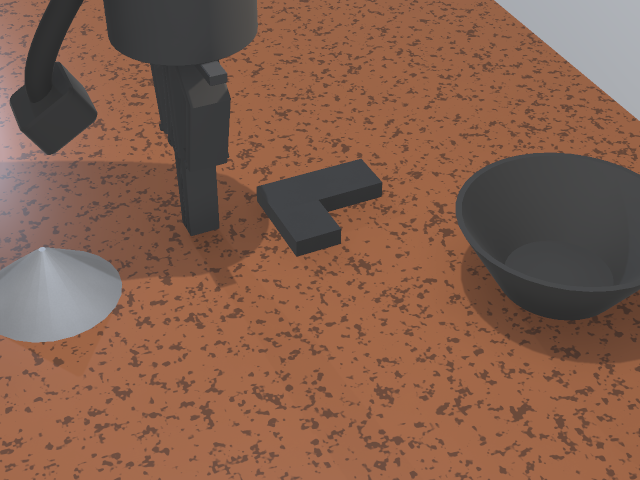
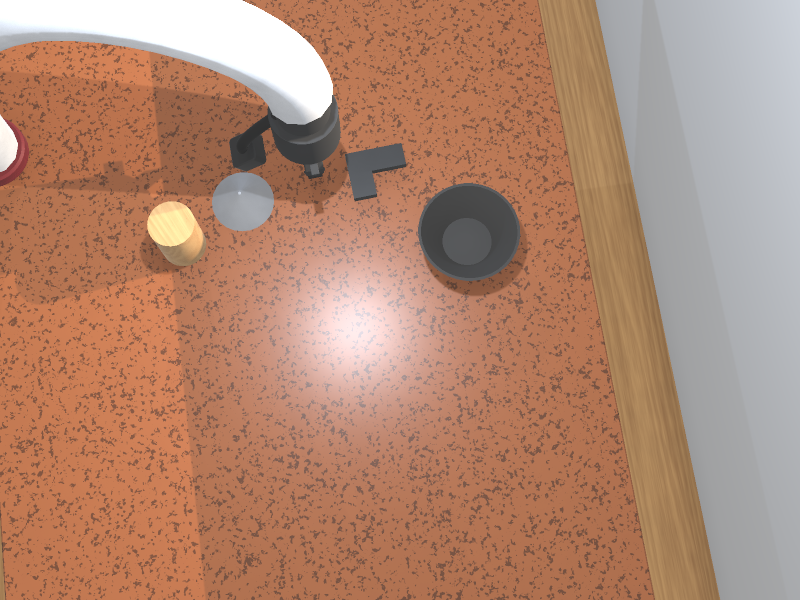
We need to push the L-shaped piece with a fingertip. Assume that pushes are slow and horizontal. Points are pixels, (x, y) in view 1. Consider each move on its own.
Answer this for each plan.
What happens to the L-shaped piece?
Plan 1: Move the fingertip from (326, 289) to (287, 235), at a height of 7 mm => It slides, and turns clockwise by about 15° (seen from above).
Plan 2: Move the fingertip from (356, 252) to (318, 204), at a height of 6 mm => It slides along with almost no turn.
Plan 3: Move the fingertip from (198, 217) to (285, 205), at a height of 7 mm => It slides along with almost no turn.
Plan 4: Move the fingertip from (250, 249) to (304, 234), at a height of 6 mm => It slides, and turns counterclockwise by about 15° (seen from above).
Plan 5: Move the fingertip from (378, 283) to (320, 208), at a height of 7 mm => It slides along with almost no turn.
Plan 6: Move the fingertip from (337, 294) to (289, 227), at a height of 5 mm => It slides, and turns clockwise by about 15° (seen from above).
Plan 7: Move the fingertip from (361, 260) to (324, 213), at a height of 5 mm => It slides along with almost no turn.
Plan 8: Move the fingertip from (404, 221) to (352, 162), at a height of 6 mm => It slides, and turns counterclockwise by about 45° (seen from above).
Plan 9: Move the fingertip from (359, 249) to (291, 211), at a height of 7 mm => It slides, and turns clockwise by about 35° (seen from above).
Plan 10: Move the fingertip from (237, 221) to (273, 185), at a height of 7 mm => It slides, and turns clockwise by about 25° (seen from above).
